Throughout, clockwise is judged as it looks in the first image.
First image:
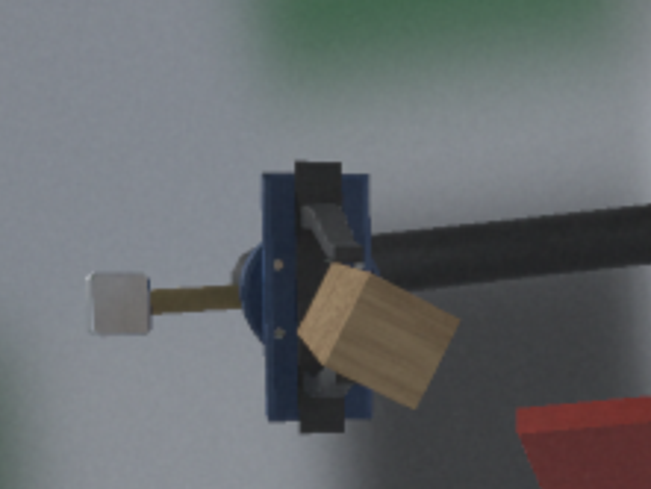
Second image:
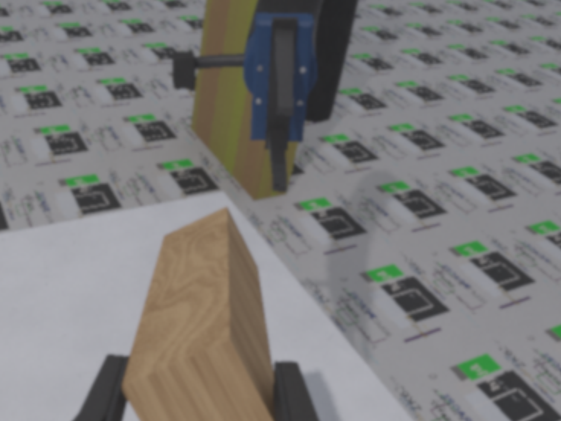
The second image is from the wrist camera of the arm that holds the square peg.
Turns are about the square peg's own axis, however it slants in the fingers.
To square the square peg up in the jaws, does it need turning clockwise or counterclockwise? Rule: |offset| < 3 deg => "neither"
counterclockwise
